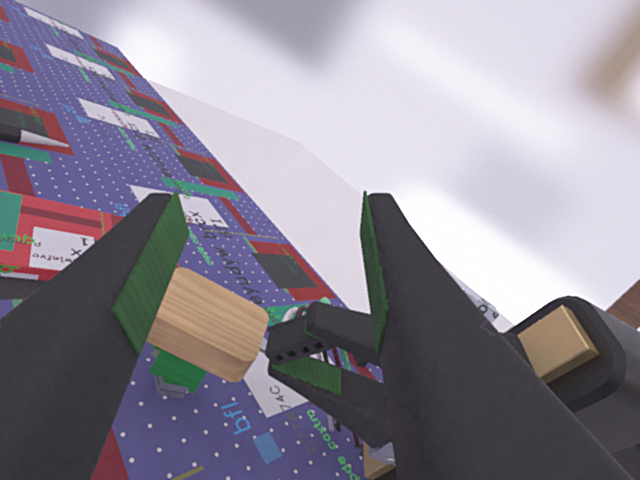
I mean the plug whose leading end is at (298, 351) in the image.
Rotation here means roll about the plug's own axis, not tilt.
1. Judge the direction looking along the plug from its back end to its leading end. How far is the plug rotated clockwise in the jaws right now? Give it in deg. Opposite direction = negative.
-31

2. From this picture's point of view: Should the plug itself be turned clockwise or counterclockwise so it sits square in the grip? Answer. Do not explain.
counterclockwise

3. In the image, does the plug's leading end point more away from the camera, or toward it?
toward
